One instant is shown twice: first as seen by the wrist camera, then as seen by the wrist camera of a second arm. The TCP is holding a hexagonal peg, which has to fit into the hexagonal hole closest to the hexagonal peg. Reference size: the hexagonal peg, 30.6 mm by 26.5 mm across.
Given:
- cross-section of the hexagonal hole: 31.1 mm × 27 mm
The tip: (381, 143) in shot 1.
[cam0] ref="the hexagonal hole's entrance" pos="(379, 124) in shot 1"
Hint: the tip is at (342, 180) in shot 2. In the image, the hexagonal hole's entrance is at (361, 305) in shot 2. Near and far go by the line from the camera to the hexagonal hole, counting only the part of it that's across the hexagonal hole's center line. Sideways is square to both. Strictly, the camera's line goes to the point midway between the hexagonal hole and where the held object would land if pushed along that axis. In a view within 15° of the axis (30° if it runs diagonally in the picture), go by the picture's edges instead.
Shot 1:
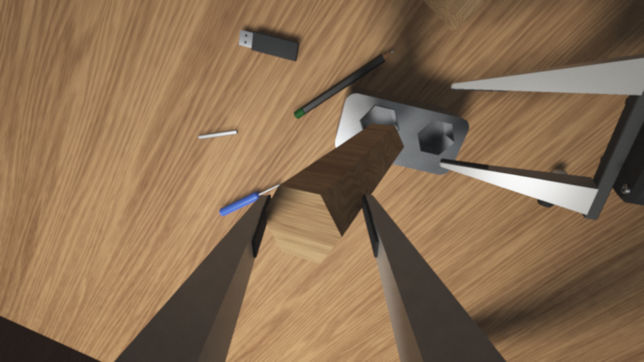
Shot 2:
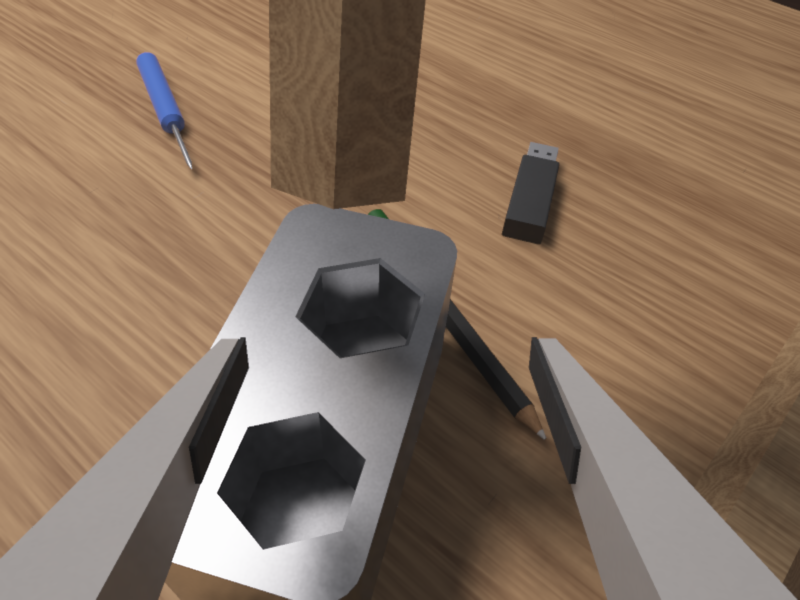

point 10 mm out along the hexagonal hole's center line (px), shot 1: (381, 127)
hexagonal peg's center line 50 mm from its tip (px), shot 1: (358, 166)
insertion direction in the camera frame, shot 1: [0.07, -0.42, 0.90]
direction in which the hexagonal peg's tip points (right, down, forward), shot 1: [0.42, -0.35, 0.84]
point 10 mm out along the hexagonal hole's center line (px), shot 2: (361, 279)
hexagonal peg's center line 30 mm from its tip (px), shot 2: (349, 25)
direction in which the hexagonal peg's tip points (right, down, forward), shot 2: [-0.09, 0.86, 0.51]
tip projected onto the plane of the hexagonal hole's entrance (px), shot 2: (347, 295)
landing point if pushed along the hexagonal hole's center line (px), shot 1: (375, 129)
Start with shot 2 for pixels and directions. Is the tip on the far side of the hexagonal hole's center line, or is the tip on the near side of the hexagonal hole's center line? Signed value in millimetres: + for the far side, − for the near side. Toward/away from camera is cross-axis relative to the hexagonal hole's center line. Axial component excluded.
3
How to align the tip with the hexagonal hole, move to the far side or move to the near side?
near side
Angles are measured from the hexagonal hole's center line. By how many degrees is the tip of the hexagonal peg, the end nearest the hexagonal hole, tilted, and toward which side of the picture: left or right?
5° to the left
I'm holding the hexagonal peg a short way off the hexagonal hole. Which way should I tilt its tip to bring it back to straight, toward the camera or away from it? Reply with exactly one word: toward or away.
away
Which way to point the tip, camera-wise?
Away from the camera.
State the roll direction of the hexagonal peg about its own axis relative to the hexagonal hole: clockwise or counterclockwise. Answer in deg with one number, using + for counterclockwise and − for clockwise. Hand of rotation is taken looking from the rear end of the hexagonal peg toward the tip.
12
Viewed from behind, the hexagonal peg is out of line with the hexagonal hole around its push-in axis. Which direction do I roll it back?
Clockwise
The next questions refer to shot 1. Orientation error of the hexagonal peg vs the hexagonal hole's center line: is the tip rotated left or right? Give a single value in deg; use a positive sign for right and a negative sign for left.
17
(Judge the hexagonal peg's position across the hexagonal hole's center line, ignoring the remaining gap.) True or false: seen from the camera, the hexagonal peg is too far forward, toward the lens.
False
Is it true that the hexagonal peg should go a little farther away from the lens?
No
